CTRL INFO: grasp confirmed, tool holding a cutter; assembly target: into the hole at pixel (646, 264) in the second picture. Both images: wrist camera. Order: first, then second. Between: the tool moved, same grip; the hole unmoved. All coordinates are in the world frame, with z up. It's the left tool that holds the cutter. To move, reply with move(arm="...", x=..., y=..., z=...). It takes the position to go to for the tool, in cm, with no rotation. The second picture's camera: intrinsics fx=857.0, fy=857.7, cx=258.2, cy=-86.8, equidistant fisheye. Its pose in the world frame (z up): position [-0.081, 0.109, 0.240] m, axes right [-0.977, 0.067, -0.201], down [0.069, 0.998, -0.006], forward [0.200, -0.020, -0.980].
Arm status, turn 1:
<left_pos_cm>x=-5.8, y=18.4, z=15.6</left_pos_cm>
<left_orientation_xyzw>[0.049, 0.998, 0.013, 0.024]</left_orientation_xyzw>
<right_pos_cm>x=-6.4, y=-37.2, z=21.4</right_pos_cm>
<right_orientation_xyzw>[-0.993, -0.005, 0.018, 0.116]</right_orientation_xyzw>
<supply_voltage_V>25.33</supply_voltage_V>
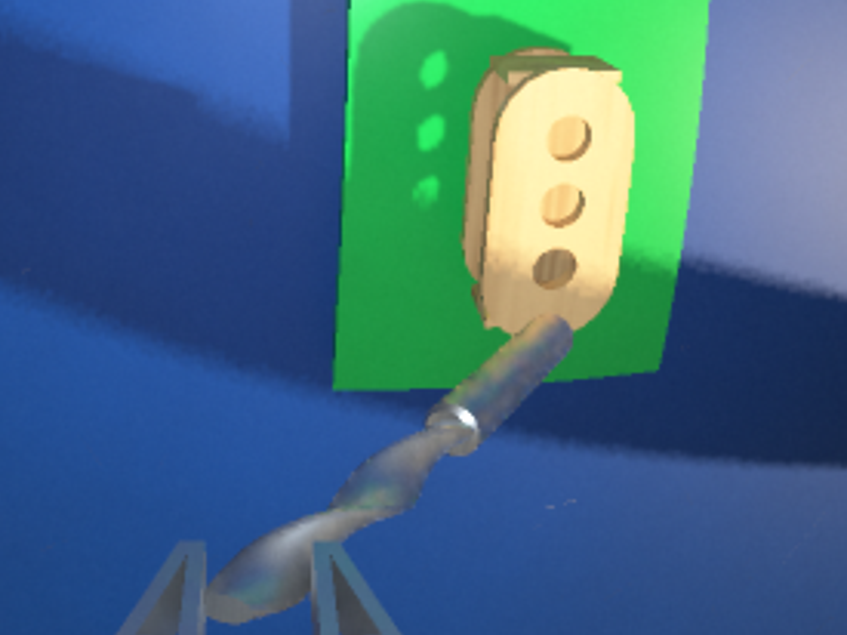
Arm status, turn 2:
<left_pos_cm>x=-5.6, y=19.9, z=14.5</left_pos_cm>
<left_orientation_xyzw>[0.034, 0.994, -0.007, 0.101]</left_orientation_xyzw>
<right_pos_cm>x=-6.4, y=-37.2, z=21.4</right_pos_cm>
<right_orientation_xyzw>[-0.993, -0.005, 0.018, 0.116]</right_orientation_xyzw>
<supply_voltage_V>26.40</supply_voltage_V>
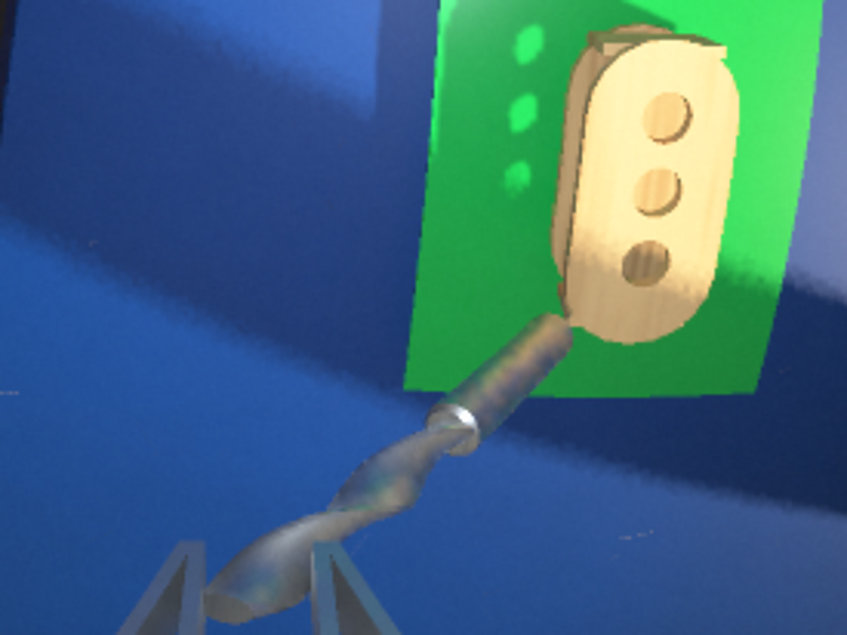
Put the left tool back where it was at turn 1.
move(arm="left", x=-5.8, y=18.4, z=15.6)

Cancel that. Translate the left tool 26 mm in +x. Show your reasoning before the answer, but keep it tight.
Now at x=-5.6, y=19.9, z=14.5
Move by x=2.6, y=0.0, z=0.0
x: -5.6 + 2.6 = -3.0
y: 19.9 + 0.0 = 19.9
z: 14.5 + 0.0 = 14.5
So: move(arm="left", x=-3.0, y=19.9, z=14.5)

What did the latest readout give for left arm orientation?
[0.034, 0.994, -0.007, 0.101]
